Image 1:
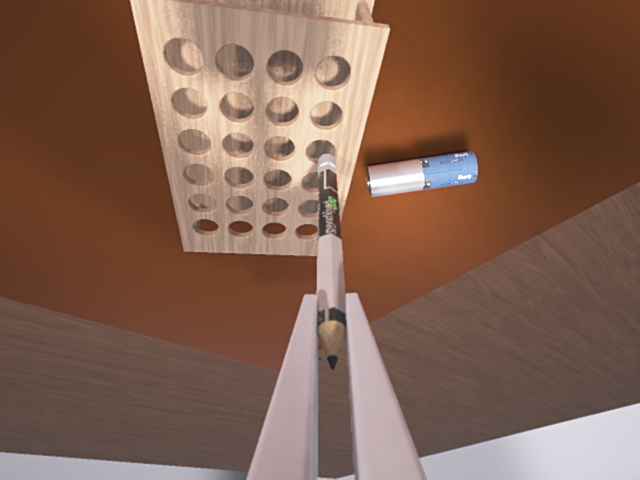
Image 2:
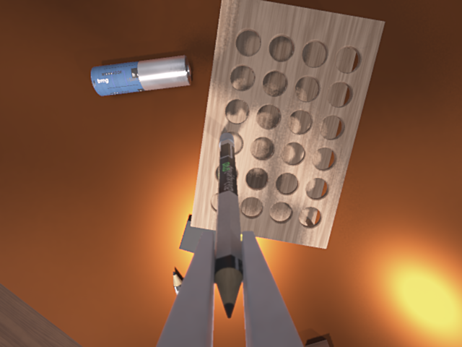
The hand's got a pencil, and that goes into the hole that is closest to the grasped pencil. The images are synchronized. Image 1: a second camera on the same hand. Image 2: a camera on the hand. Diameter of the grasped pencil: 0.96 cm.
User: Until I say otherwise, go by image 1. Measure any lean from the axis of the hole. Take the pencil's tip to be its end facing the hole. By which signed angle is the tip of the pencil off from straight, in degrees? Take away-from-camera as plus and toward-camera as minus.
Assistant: +16°
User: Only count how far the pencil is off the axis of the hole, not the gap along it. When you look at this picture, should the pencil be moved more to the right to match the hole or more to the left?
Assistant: left
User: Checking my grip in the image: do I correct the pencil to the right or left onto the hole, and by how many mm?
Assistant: Left, 2.9 mm
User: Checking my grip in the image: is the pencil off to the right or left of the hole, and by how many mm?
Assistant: Right, 2.9 mm
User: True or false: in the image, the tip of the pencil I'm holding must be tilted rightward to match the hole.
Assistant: False
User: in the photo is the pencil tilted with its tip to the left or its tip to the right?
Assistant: right
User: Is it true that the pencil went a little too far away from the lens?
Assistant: Yes
